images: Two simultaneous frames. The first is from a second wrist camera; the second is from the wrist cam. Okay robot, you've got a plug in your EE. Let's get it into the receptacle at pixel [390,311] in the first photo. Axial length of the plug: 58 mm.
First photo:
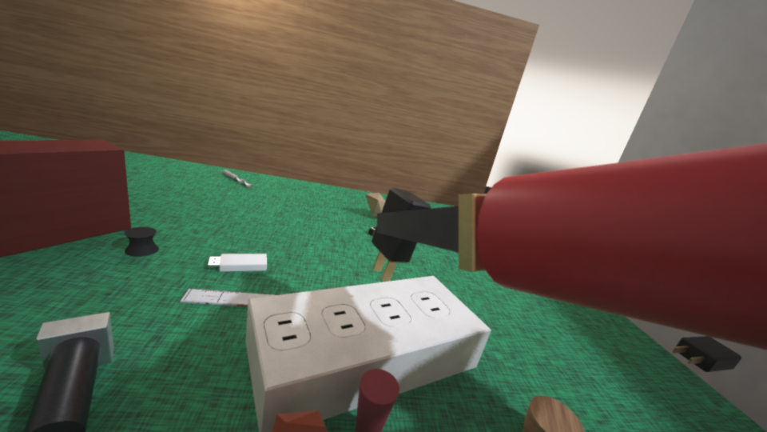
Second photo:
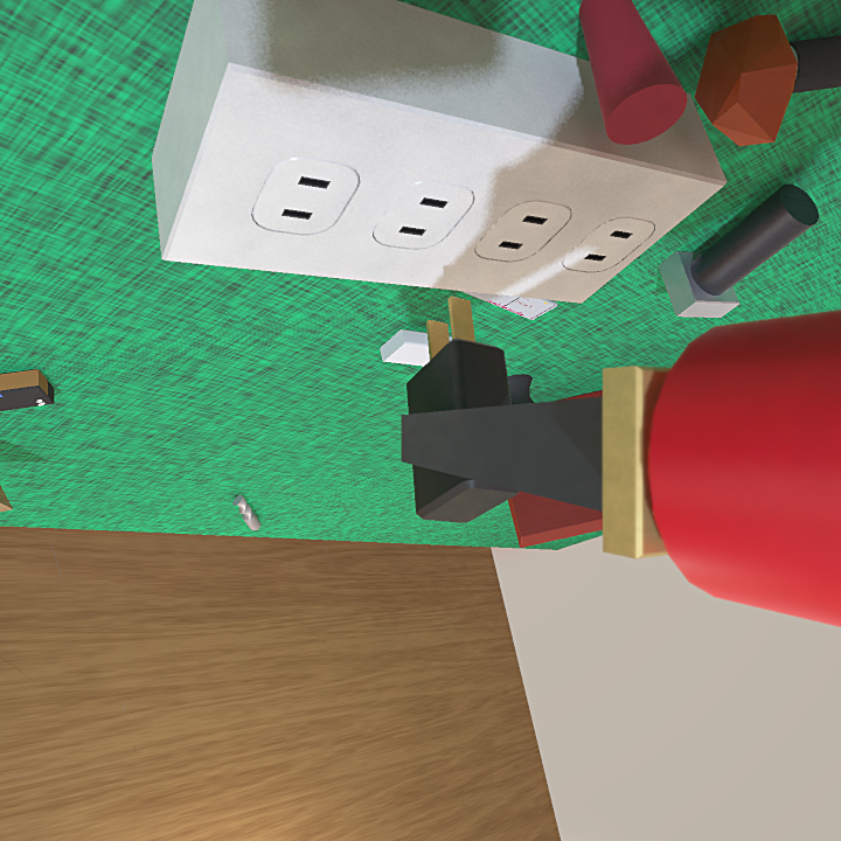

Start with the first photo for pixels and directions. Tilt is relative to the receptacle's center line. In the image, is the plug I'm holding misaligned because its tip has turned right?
No
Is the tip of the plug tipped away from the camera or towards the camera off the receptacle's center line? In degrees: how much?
towards, 5 degrees
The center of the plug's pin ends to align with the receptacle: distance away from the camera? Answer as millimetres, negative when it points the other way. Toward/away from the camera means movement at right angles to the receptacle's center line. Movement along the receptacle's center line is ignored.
-3.1
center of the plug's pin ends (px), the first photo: [380, 275]
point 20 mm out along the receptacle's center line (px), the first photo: [396, 286]
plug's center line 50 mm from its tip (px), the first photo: [406, 207]
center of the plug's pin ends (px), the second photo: [447, 310]
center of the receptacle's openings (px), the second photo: [422, 217]
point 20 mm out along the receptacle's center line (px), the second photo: [438, 278]
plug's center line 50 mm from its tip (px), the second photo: [465, 477]
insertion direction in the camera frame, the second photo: [-0.20, -0.92, 0.34]
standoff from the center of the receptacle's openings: 23.5 mm
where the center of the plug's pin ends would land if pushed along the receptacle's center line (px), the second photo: [430, 241]
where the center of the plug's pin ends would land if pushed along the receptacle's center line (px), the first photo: [374, 304]
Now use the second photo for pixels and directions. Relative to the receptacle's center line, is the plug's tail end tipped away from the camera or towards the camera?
towards
